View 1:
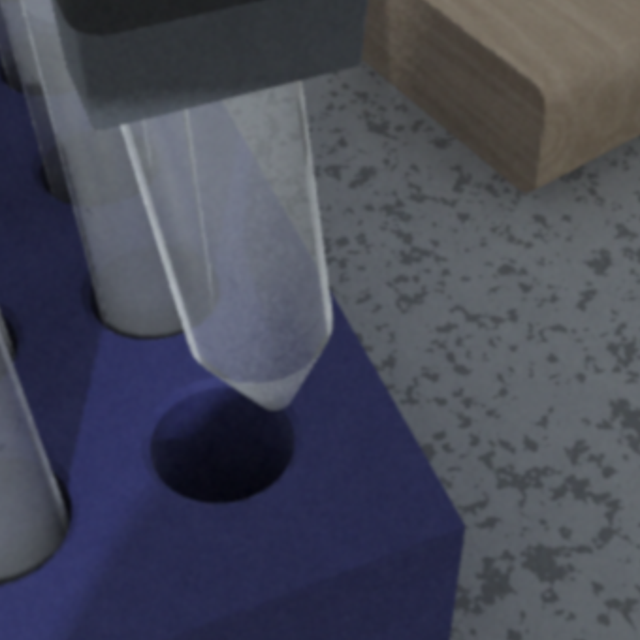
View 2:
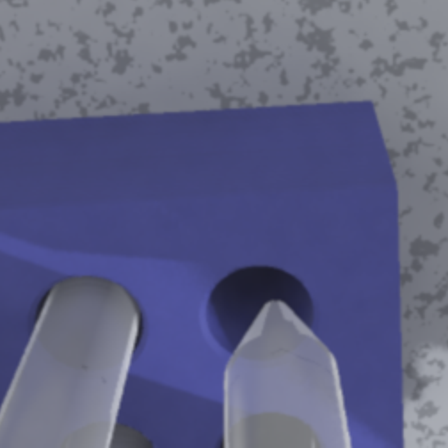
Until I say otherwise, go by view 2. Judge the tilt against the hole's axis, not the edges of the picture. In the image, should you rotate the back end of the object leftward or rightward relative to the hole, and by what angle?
Leftward, 3°
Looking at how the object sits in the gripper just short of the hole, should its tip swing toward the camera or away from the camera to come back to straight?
Its tip should swing 5° away from the camera.
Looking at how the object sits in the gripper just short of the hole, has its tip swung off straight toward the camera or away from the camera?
Its tip has swung 5° toward the camera.
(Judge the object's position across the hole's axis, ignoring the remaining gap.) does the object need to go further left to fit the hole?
yes
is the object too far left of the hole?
no
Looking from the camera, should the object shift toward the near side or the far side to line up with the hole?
Far side
